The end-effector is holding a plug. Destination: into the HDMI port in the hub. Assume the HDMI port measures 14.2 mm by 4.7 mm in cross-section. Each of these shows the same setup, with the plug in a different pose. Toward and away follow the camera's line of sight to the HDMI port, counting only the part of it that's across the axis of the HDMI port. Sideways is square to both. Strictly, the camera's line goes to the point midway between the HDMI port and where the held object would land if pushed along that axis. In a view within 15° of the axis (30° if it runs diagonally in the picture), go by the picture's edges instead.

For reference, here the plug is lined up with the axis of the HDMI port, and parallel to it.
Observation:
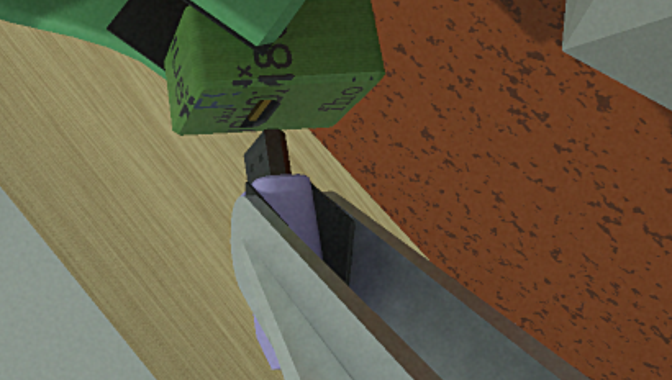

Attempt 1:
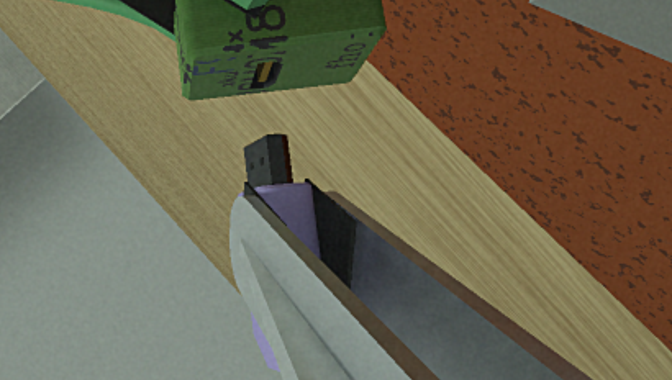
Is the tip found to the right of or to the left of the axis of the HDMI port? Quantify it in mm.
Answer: Left, 1.6 mm
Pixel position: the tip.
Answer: (266, 139)

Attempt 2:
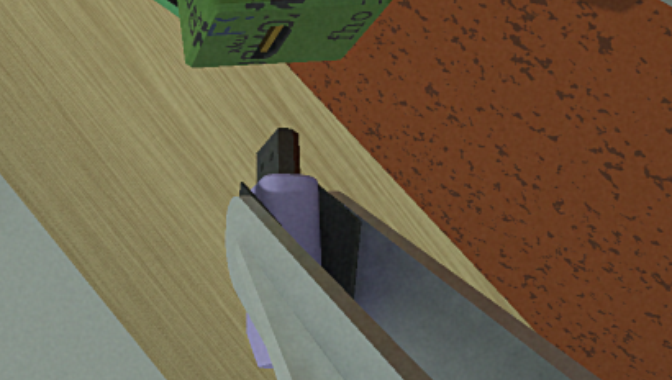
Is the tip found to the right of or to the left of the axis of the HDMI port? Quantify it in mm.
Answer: Left, 1.6 mm
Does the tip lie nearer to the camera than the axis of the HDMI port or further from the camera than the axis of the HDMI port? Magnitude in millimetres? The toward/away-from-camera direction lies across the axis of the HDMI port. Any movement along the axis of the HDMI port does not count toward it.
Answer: Nearer, 0.7 mm
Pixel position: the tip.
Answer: (278, 140)

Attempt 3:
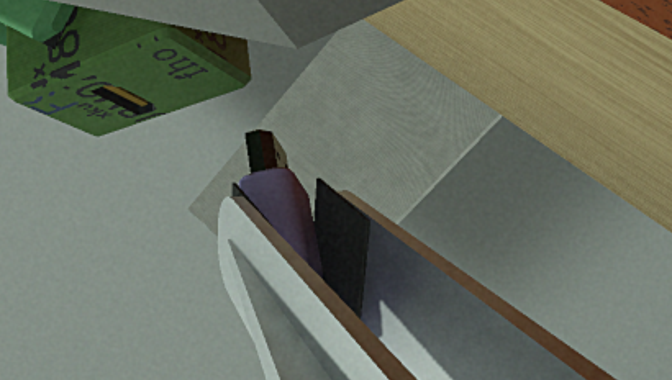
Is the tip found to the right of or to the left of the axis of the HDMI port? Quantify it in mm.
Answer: Right, 23.6 mm
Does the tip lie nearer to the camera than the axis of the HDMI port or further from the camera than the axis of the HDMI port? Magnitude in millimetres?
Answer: Further, 25.2 mm
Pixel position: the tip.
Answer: (267, 144)

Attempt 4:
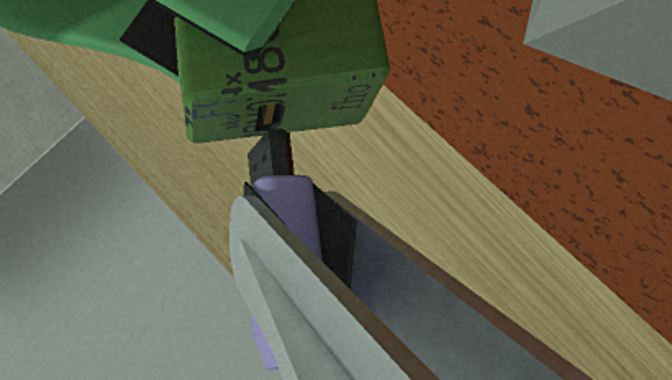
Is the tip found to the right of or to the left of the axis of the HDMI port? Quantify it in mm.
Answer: Left, 0.7 mm
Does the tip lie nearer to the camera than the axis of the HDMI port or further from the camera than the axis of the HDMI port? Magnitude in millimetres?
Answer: Further, 4.9 mm
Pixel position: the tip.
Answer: (269, 140)

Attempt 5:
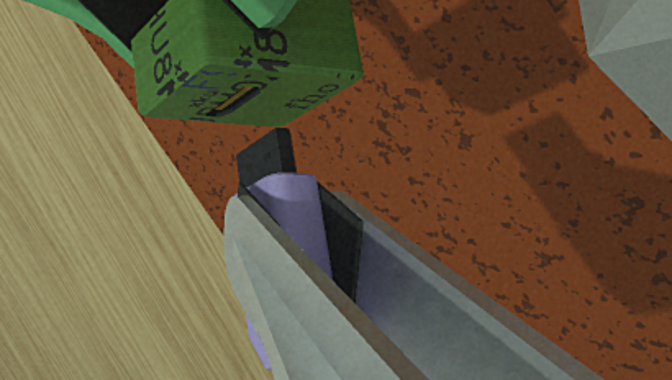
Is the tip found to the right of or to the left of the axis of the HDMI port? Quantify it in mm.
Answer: Right, 4.5 mm
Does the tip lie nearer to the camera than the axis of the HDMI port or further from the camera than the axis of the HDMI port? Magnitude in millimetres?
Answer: Further, 5.0 mm
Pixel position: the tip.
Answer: (265, 141)

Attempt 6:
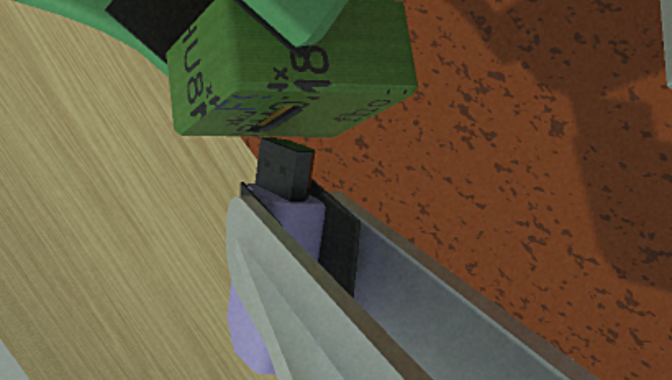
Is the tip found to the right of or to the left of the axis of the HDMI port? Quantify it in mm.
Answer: Right, 1.8 mm
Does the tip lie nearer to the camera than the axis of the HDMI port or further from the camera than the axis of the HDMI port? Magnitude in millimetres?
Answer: Further, 4.5 mm
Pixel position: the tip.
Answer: (290, 143)
